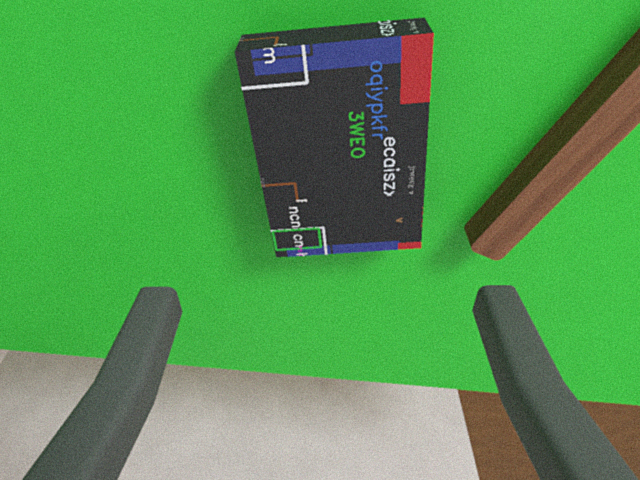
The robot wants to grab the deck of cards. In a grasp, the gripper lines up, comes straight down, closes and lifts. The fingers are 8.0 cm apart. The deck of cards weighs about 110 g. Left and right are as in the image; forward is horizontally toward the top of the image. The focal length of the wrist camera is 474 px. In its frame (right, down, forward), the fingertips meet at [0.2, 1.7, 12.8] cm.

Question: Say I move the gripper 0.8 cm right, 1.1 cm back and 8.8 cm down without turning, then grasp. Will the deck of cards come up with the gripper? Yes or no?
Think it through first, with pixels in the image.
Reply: Open fingertips: [251, 167] and [437, 165]
Their height above the table: 1.6 cm
Way in: clear.
The fingers overlap it by 0.4 cm from their tips.
Width at the pads: 7.0 cm
Once gripped, the pads press on it about 5° from head-on.
Weight: about 110 g
Center of mass: [340, 152], 0.4 cm horizontally from the middle of where it's gripped
The pads can hold that.
Answer: Yes

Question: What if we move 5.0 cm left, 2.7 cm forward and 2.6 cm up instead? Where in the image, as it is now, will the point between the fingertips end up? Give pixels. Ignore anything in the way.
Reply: [67, 303]

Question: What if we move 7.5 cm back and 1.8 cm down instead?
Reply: [324, 397]

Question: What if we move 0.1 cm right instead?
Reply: [330, 301]

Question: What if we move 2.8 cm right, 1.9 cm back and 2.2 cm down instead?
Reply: [410, 293]

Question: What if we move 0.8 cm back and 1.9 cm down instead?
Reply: [326, 273]

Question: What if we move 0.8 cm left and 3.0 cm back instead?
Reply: [299, 366]
